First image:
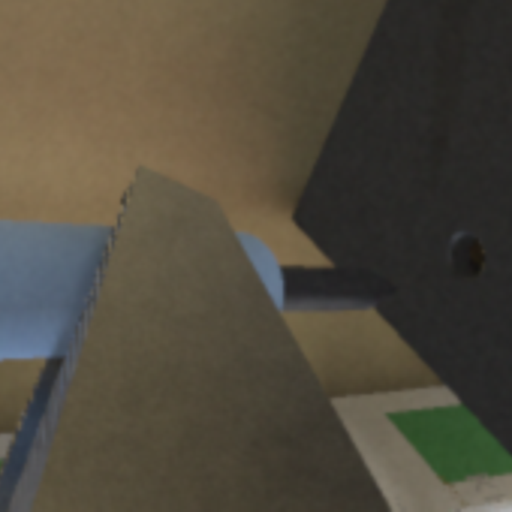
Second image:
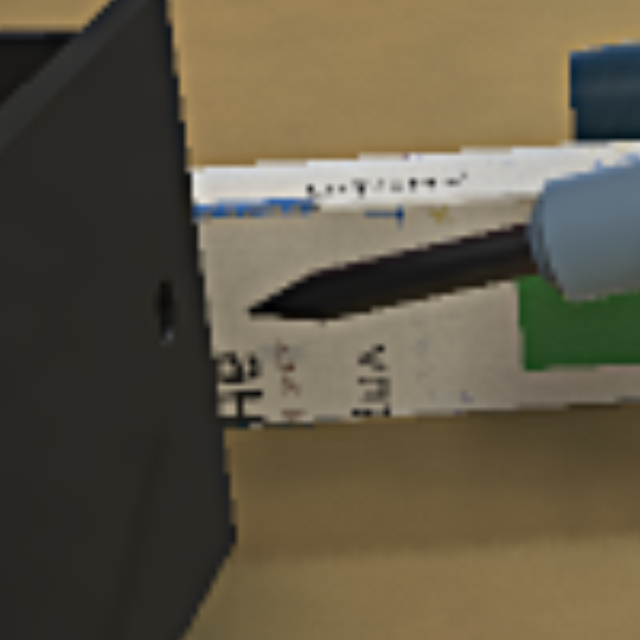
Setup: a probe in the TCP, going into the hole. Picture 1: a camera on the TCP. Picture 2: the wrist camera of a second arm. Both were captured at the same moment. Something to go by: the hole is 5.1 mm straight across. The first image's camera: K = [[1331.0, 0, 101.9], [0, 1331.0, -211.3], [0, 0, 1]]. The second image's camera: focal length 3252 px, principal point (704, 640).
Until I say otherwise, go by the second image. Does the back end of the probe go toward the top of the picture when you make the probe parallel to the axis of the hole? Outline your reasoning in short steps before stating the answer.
Tip at (249, 312)
30 mm back along its center line: (551, 244)
If it were straight, that would be at (571, 303)
The difference has a component of 59.4 px toward the top of the picture
At about 11.13 px/mm, that's 59.4 / 11.13 = 5.3 mm
Its back end leans asin(5.3 / 30) = 10° that way, so its tip points toward the bottom of the picture
Answer: No
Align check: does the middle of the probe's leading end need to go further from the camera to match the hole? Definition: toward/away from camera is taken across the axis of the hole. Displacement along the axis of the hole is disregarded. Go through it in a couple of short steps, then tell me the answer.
The second image: tip at (249, 312), hole at (166, 310)
The first image: tip at (394, 288), hole at (465, 256)
Let g be the gap along the axis, d the offset away from the second image's camera, and s the offset downward in the second image
s ≈ 0.4 mm
In the second image it looks 7.5 mm out along the axis: 0.97 g + 0.26 d = 7.5
In the first image it looks 4.4 mm across the axis (down is positive): 0.64 d - 0.77 s = 4.4
Solving: g = 5.8 mm, d = 7.4 mm
Answer: No
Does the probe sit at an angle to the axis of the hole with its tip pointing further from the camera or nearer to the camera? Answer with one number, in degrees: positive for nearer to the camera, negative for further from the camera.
-10
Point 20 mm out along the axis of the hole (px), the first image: (342, 245)
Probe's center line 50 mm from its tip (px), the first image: (120, 288)
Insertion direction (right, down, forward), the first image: [0.83, 0.24, 0.50]
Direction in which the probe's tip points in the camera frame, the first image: [0.67, 0.26, 0.70]
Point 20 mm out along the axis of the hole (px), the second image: (385, 304)
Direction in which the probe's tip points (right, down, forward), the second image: [-0.94, 0.17, 0.29]
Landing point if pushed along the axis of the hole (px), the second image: (187, 314)
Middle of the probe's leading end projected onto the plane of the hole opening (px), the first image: (428, 291)
